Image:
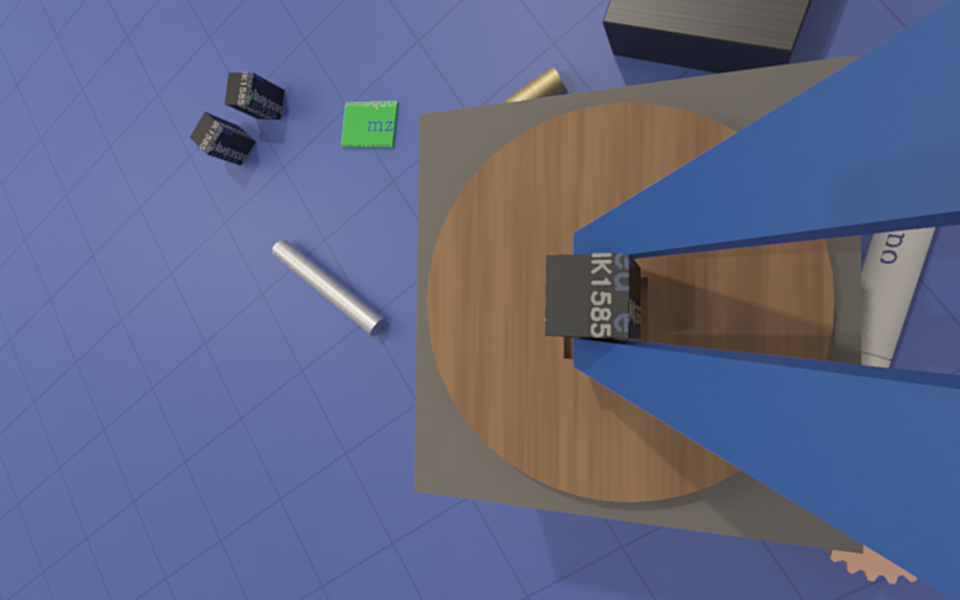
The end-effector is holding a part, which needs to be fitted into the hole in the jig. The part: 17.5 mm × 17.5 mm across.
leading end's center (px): [604, 303]
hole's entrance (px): [604, 319]
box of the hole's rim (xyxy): [563, 277, 647, 362]
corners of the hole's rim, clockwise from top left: [564, 278], [647, 277], [647, 362], [563, 359]
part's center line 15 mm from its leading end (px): [594, 298]
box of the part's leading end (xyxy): [569, 267, 641, 339]
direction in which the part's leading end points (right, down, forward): [0.36, 0.07, 0.93]
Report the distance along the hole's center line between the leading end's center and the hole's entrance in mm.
Hard to tell when looking along the axis: roughly 0 to 8 mm. A look from the side would settle it.
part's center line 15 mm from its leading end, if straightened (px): [594, 301]
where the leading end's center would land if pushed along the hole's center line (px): [608, 303]
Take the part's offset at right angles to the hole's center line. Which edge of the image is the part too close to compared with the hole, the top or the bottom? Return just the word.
top
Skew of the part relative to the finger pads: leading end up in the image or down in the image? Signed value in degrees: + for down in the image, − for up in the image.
4.3
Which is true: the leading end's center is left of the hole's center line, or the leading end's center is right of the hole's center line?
right
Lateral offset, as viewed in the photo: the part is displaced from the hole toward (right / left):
Right
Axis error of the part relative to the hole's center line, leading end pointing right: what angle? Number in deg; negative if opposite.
-0.1
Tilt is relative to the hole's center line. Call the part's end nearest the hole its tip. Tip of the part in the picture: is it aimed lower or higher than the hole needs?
lower
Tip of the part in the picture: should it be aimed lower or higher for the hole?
higher
